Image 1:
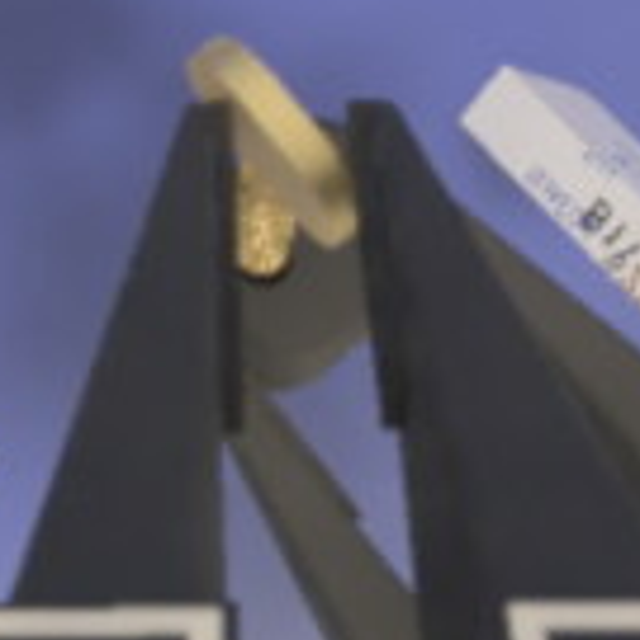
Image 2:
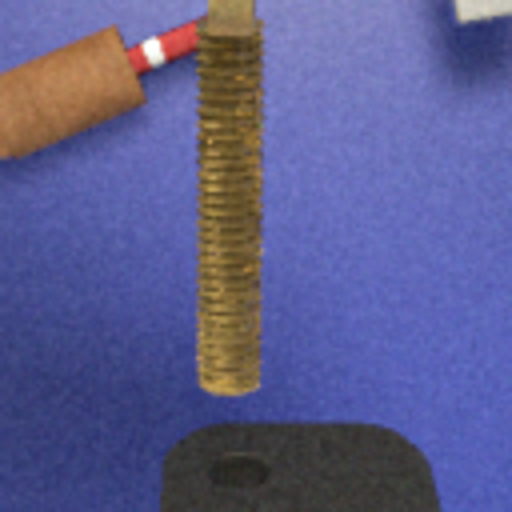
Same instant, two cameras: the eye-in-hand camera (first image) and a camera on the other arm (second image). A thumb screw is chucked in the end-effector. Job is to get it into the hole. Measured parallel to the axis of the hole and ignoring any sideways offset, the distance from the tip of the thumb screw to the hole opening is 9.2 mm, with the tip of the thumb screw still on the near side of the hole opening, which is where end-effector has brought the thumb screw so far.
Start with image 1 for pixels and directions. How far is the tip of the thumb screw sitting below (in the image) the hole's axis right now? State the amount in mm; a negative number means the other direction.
+1
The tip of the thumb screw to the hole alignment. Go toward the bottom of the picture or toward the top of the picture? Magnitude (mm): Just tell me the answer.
1 mm up
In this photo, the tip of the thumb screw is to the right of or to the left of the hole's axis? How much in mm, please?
1 mm left
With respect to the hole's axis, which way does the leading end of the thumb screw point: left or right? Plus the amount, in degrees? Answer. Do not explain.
2 degrees right
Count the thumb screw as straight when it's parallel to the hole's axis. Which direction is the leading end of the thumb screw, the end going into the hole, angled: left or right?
right
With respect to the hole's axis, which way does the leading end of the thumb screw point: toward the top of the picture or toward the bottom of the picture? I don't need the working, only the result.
Down
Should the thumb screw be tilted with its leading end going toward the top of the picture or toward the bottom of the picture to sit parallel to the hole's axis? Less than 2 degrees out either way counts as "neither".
Up
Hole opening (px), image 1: [263, 258]
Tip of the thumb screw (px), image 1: [260, 247]
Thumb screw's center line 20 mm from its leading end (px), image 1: [267, 198]
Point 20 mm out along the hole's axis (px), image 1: [277, 221]
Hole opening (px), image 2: [240, 469]
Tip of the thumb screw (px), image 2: [229, 383]
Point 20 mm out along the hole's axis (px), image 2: [242, 274]
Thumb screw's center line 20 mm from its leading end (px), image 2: [230, 168]
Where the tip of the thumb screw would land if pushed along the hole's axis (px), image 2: [228, 468]
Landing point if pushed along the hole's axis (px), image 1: [254, 262]
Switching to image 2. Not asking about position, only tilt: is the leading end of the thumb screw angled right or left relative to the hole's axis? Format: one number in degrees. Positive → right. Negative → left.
0
